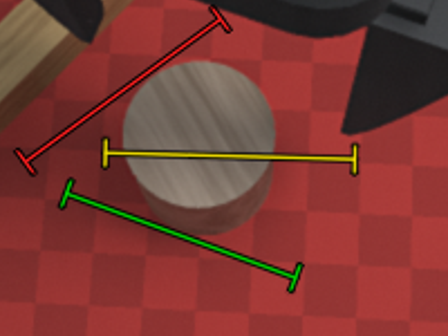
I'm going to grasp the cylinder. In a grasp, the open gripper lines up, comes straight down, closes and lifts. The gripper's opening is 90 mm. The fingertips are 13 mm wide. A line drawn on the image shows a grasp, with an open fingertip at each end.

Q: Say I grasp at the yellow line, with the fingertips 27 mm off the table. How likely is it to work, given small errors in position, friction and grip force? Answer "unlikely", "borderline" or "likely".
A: likely
